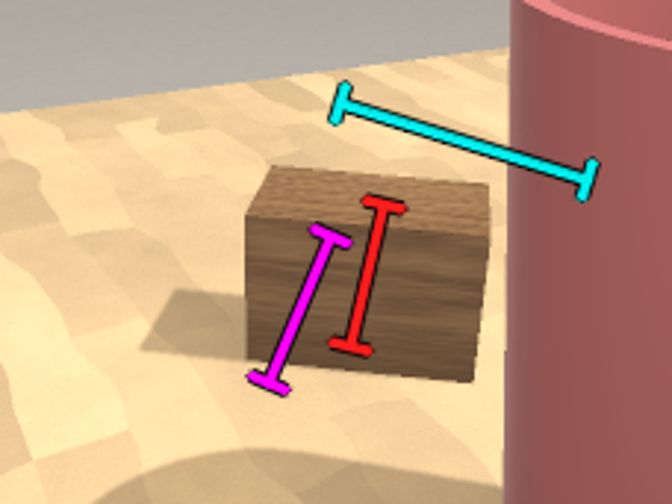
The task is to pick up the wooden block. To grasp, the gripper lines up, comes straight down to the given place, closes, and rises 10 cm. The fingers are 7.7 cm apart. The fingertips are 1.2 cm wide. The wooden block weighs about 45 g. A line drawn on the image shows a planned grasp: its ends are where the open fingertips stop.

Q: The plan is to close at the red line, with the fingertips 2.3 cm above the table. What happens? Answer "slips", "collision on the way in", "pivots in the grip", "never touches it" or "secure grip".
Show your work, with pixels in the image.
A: Open fingertips: [350, 346] and [384, 204]
Way in: clear.
The fingers overlap it by 1.8 cm from their tips.
Width at the pads: 3.1 cm
Once gripped, the pads press on it head-on.
Weight: about 45 g
Center of mass: [369, 270], 0.1 cm horizontally from the middle of where it's gripped
The pads can hold that.
Answer: secure grip
